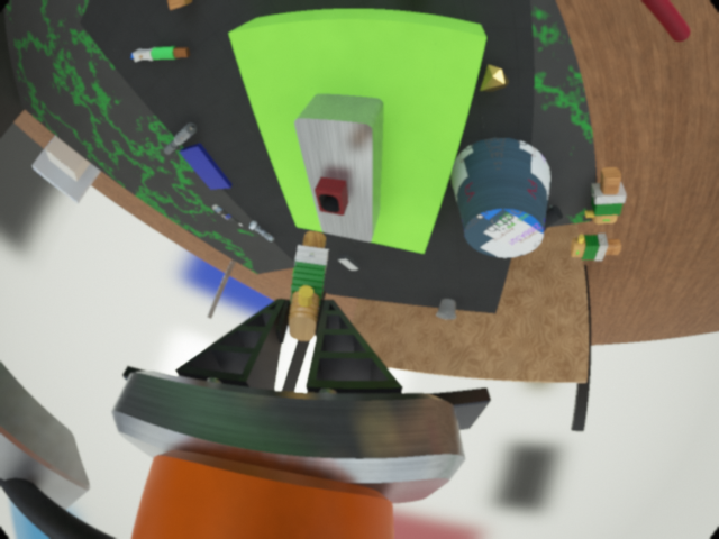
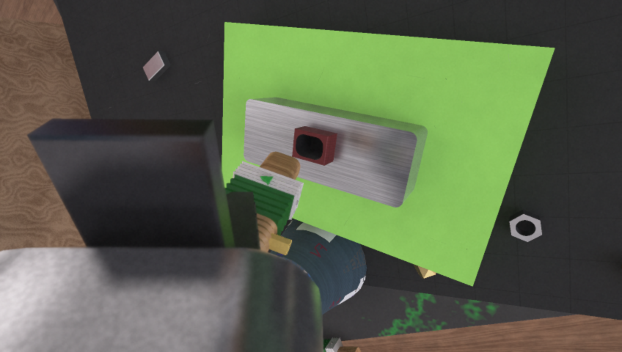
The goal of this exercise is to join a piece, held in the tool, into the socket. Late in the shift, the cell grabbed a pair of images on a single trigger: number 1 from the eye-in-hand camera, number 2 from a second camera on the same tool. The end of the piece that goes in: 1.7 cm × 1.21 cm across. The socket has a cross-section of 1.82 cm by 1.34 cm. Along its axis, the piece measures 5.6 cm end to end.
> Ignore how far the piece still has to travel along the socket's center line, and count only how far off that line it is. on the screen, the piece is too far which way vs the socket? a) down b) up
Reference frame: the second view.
a
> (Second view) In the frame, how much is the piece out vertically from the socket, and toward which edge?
4.0 mm, toward the bottom edge
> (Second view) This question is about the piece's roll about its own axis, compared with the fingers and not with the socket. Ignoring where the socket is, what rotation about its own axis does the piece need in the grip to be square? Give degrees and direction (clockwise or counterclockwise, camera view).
12° counterclockwise
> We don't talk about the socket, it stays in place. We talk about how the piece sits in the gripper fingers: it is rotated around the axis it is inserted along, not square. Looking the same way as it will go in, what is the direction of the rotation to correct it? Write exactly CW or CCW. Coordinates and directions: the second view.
CCW
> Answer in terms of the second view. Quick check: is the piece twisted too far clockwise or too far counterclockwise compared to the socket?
clockwise
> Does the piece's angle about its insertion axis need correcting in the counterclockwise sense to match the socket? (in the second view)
Yes.
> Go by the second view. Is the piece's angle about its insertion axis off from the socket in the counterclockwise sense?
No.
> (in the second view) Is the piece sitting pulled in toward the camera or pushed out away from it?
Pulled in toward the camera, 2.6 mm.
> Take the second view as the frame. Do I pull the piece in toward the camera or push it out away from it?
Push it out away from the camera, 2.6 mm.
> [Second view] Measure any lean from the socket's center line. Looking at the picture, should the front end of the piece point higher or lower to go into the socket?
lower
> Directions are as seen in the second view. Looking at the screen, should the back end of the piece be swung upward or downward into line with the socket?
upward
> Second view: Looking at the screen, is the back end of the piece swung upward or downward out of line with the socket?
downward
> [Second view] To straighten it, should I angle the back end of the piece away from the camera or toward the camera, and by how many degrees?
Away from the camera, 5 degrees
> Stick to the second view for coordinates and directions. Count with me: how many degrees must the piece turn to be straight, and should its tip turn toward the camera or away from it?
5 degrees, toward the camera.
